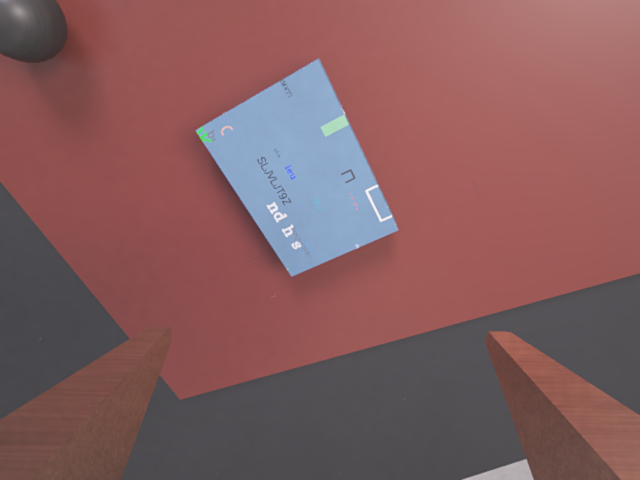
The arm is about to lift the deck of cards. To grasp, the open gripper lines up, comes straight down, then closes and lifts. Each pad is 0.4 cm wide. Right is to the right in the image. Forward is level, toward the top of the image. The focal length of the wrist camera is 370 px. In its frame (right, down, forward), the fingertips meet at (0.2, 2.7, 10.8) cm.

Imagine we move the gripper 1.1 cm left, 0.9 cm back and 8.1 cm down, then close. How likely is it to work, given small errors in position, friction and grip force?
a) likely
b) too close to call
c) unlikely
c
